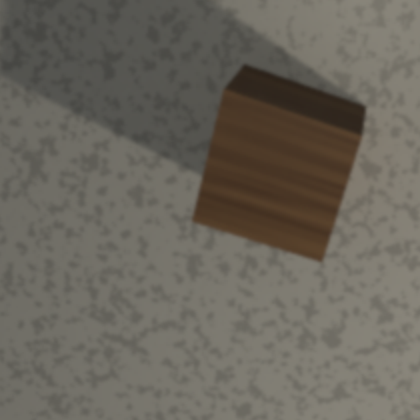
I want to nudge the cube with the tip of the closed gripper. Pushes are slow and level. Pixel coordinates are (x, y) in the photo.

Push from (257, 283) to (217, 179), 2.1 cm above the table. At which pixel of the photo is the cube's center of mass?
(282, 161)

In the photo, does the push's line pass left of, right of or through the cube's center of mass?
Left of it

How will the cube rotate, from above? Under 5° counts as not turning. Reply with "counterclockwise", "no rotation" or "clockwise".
clockwise
